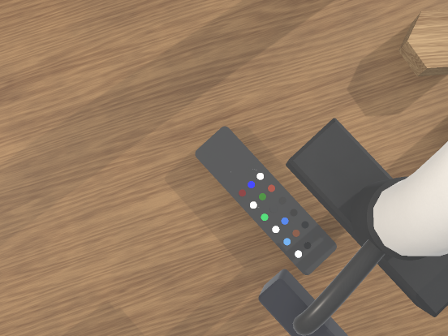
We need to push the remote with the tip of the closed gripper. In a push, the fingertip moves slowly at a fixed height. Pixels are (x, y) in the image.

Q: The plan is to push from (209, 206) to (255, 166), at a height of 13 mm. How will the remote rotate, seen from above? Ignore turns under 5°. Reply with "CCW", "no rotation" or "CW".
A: CW
